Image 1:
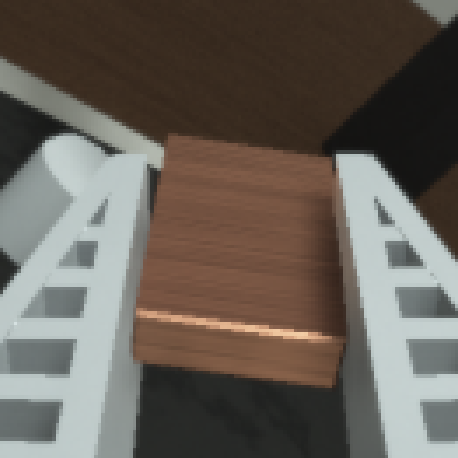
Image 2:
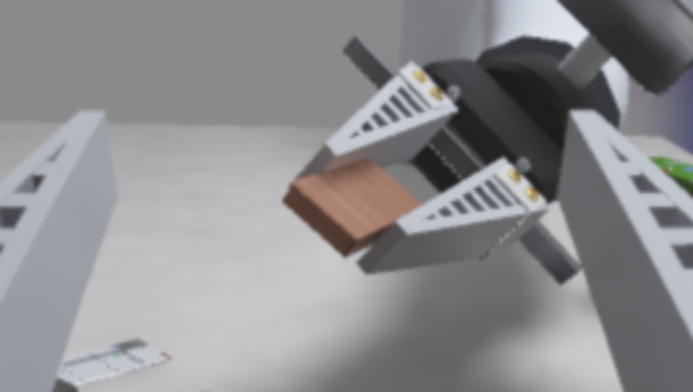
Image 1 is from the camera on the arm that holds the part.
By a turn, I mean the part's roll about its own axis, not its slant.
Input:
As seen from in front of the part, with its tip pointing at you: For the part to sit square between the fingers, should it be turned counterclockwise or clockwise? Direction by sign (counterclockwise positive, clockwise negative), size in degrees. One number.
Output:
-9
